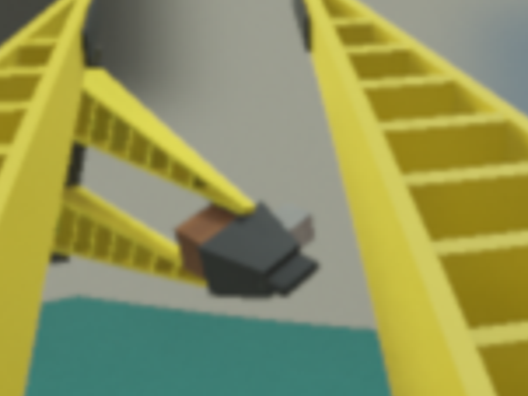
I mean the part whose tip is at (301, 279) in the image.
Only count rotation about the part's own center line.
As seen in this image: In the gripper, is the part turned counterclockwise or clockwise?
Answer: Counterclockwise
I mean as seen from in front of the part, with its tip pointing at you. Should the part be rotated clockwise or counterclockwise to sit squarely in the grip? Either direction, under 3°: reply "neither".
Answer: Clockwise
